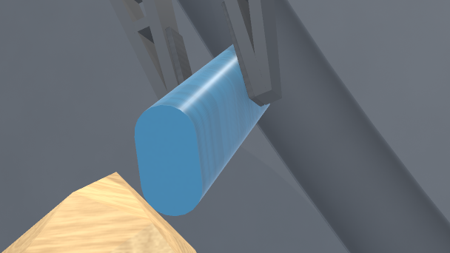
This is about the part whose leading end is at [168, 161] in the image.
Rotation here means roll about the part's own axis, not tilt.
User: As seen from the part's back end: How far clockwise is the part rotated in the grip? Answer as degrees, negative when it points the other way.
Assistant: -19
